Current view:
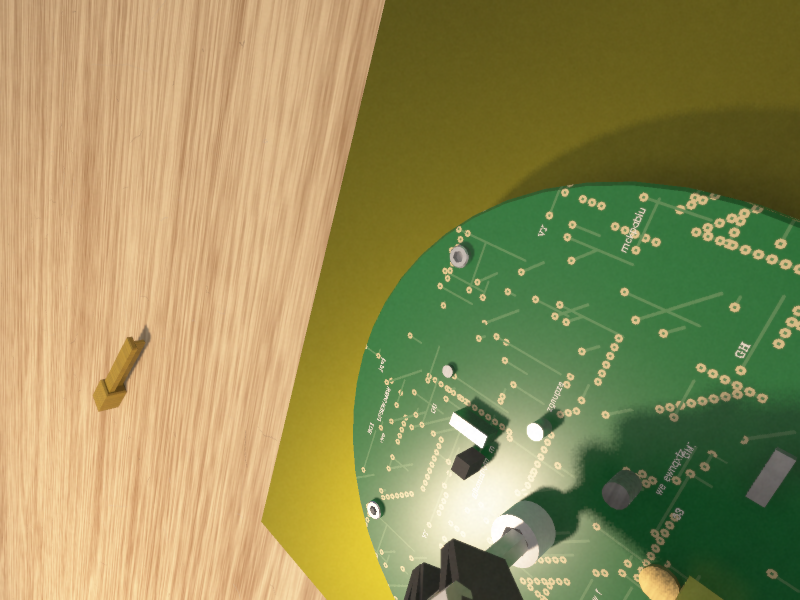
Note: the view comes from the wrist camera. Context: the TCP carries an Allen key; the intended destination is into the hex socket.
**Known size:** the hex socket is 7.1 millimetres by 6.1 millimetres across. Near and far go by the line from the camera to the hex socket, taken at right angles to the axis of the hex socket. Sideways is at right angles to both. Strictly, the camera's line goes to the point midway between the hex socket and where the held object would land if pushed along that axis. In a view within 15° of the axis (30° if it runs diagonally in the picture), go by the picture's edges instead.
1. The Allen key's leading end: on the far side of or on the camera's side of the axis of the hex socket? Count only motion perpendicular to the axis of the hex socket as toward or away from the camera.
Camera's side
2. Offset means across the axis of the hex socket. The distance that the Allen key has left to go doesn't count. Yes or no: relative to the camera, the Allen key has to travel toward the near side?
No
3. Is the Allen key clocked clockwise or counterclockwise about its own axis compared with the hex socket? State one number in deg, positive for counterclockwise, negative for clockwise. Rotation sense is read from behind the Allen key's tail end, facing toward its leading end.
-21
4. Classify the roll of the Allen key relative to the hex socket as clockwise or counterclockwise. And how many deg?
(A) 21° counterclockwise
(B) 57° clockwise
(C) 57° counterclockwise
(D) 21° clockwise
D
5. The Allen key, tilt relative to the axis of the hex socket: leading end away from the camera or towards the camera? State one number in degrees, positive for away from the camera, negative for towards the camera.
0
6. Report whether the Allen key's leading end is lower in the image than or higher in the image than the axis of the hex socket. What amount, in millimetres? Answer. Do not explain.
0.4 mm lower
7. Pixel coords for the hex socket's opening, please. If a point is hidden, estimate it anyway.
(514, 541)
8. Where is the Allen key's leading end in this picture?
(516, 541)
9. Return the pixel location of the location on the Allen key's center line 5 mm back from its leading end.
(505, 551)
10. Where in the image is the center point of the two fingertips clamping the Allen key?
(457, 564)
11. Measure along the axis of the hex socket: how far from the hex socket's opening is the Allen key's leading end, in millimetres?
0.1 mm
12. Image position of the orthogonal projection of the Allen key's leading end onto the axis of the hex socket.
(513, 541)
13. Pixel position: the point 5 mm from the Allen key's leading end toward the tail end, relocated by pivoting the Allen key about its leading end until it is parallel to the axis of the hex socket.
(505, 551)
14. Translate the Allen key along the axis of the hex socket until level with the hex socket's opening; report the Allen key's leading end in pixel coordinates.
(517, 541)
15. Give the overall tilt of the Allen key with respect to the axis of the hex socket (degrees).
0
